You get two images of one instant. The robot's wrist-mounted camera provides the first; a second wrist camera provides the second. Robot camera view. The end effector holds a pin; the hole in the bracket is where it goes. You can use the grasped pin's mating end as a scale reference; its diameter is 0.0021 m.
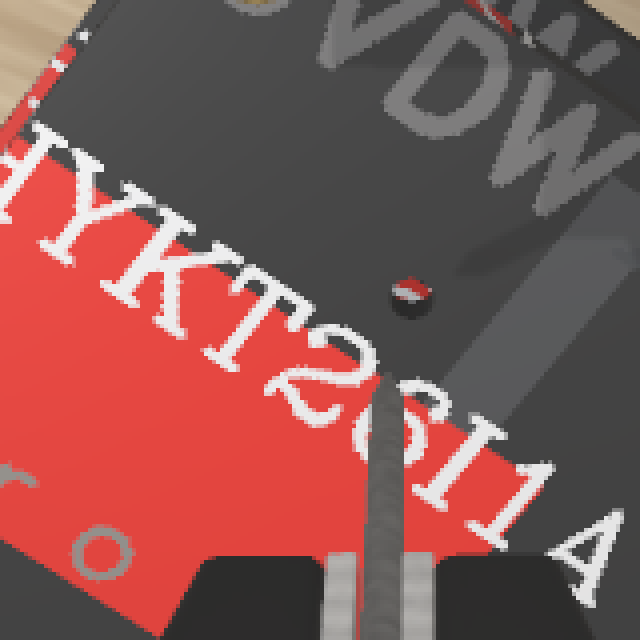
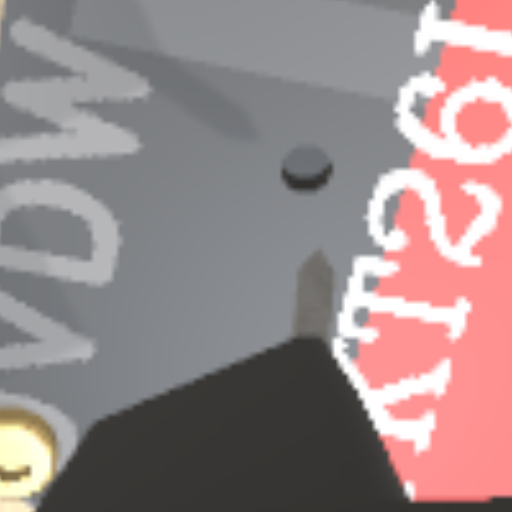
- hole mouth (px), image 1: [411, 299]
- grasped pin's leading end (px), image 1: [388, 373]
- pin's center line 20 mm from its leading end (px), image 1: [382, 572]
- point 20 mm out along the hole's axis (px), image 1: [407, 491]
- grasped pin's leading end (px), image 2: [318, 251]
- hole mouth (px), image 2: [306, 169]
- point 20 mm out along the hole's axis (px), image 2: [317, 320]
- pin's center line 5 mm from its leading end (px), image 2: [314, 292]
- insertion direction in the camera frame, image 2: [0.03, -0.48, 0.88]
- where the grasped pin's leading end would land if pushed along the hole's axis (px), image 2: [313, 189]
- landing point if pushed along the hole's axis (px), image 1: [391, 297]
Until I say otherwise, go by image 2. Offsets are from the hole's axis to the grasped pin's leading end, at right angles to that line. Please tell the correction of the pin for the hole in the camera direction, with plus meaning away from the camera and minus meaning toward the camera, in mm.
-1 mm
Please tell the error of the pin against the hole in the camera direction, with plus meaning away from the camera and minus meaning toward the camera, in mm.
+1 mm
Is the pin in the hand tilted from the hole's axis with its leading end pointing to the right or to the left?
right
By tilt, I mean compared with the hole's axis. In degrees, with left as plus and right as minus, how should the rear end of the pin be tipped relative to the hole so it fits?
-4.7°
